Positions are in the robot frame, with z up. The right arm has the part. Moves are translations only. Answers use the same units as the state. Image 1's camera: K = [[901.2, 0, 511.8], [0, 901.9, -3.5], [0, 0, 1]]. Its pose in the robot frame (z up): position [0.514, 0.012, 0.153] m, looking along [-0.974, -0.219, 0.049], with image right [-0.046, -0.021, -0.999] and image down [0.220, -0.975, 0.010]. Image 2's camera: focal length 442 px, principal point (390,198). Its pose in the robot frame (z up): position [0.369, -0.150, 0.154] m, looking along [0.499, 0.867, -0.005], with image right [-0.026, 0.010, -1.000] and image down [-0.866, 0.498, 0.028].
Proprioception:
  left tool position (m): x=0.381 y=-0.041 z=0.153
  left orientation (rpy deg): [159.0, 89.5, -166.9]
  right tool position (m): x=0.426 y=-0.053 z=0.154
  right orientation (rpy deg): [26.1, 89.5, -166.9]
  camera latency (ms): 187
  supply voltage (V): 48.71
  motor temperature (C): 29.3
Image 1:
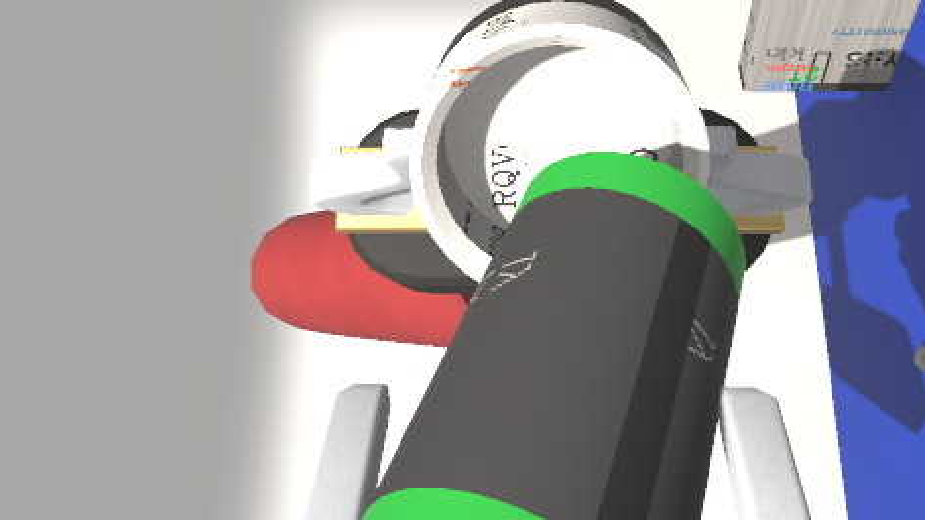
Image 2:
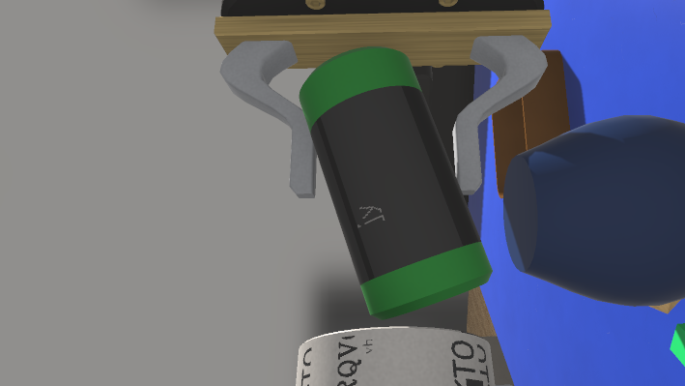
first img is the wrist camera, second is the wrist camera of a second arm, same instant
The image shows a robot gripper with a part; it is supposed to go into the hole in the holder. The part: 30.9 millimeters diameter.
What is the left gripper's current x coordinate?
0.381 m
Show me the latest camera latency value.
187 ms
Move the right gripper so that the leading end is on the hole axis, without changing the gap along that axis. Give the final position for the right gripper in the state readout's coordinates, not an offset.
x=0.426 y=-0.048 z=0.164
